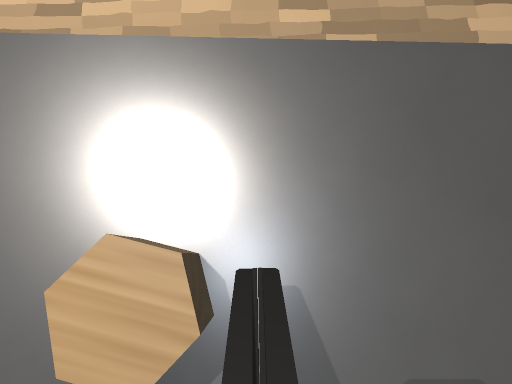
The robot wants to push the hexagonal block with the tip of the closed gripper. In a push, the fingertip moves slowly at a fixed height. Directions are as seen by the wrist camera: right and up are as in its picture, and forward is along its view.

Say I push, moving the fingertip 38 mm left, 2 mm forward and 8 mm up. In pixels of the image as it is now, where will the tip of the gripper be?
[164, 251]

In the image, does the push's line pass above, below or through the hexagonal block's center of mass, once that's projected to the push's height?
Above it

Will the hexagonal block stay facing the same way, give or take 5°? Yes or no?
No
